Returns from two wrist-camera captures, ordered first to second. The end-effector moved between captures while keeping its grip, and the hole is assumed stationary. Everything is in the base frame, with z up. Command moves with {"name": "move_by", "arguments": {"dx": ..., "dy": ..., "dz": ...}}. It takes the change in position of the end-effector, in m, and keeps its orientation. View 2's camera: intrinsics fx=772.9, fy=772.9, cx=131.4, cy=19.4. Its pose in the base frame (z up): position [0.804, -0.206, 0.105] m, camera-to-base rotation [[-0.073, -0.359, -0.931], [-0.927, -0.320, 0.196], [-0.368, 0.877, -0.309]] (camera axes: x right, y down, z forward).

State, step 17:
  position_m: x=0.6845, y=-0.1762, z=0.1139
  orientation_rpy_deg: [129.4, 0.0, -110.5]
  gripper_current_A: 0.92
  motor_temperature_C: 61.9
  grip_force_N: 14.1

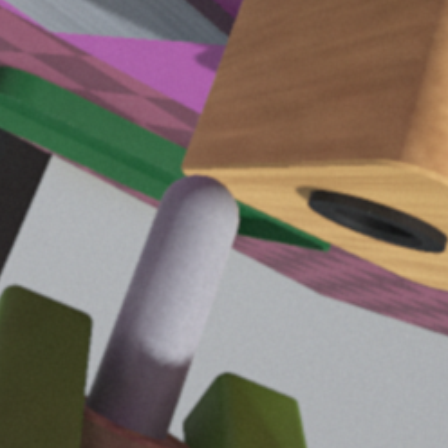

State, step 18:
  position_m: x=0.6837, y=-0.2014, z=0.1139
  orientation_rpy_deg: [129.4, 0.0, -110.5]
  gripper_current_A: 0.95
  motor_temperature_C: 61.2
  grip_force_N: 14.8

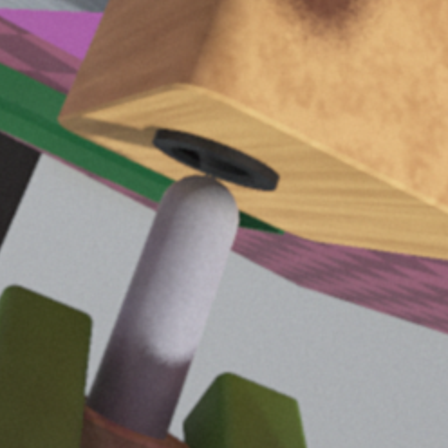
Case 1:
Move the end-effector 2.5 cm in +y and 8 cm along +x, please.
{"name": "move_by", "arguments": {"dx": 0.0800, "dy": 0.0250, "dz": 0.0000}}
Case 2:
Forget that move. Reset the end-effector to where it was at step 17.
{"name": "move_by", "arguments": {"dx": 0.0008, "dy": 0.0252, "dz": 0.0000}}
